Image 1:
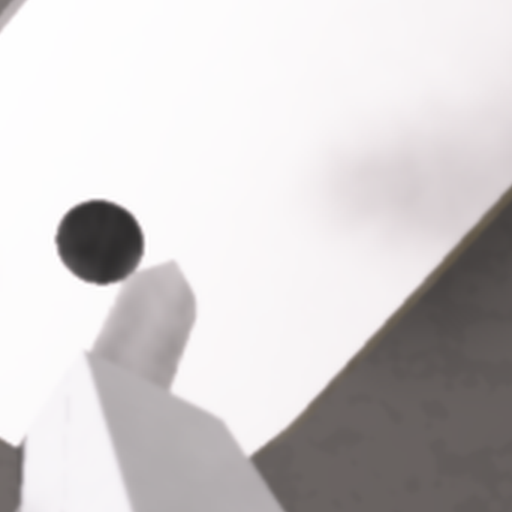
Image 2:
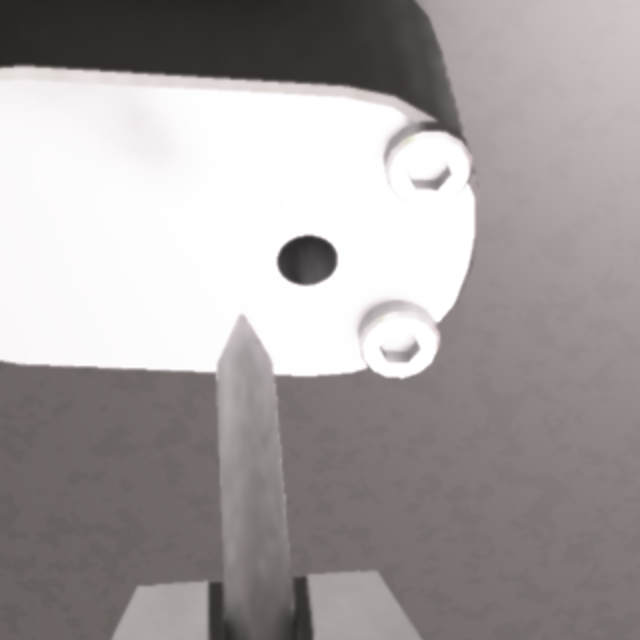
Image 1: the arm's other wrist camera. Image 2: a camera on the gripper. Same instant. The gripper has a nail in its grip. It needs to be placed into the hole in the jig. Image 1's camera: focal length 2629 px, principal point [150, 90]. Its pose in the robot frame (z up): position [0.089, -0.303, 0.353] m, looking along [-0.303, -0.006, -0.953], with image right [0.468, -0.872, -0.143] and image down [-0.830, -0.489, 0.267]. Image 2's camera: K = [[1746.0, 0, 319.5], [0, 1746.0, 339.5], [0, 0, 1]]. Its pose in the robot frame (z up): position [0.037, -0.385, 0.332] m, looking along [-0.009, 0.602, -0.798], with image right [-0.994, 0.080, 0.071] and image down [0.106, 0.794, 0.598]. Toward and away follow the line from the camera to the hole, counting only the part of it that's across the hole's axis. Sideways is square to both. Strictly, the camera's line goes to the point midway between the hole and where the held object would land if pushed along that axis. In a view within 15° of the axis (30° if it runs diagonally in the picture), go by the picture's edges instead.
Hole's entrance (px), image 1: [99, 242]
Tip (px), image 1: [173, 265]
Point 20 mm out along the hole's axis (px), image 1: [33, 375]
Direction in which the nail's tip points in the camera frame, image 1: [0.14, -0.27, 0.95]
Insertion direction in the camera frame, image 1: [0.14, -0.27, 0.95]
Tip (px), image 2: [241, 315]
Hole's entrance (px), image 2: [307, 260]
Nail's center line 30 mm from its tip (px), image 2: [259, 608]
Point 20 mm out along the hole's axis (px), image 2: [325, 417]
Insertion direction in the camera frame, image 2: [-0.07, -0.60, 0.80]
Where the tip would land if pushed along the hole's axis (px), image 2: [236, 230]
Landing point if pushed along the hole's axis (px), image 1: [201, 195]
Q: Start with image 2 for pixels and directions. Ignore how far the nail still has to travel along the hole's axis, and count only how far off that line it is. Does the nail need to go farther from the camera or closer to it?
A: Farther from the camera, by 3 mm.
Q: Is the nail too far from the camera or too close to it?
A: Too close to the camera, by 3 mm.
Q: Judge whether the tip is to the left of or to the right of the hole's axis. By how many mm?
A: Left, 5 mm
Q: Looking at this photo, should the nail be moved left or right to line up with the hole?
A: It should be moved right.
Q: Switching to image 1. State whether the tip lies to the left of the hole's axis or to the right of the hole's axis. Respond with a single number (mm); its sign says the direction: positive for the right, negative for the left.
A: +4
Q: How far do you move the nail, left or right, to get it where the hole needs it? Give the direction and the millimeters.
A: 4 mm left
